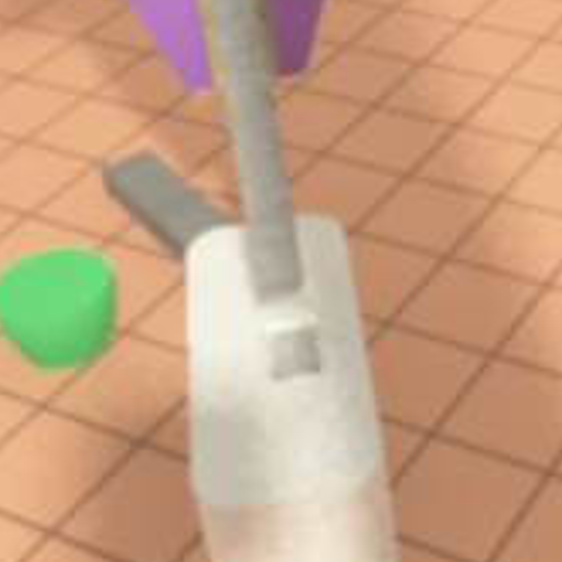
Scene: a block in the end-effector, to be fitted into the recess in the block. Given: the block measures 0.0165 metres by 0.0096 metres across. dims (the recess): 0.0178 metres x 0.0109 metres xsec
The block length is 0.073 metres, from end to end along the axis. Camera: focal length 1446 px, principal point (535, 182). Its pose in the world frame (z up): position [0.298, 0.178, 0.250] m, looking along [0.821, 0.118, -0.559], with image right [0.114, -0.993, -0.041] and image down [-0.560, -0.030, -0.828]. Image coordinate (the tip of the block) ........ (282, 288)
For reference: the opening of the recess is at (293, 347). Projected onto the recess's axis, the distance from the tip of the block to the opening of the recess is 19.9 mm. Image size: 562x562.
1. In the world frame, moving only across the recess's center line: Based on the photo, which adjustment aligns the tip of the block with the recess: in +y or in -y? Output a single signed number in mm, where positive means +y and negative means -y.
1.2
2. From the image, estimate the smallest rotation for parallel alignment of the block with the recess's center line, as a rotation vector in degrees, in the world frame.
[11, -30, 0]
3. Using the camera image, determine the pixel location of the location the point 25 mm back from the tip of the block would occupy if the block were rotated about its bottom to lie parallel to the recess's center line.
(265, 195)
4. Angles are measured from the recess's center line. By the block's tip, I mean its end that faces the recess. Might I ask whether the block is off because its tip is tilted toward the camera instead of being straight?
Yes
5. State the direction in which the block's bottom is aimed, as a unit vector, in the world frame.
[-0.50, -0.18, -0.85]
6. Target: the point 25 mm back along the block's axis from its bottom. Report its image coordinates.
(263, 176)
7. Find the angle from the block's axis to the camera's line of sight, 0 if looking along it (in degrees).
85
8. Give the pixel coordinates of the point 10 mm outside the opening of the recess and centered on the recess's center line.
(287, 313)
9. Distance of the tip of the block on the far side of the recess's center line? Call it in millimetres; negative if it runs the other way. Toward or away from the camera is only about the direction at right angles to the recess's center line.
-3.7
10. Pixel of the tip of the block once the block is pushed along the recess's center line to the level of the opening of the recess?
(294, 357)
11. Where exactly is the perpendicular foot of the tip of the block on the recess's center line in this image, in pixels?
(281, 278)
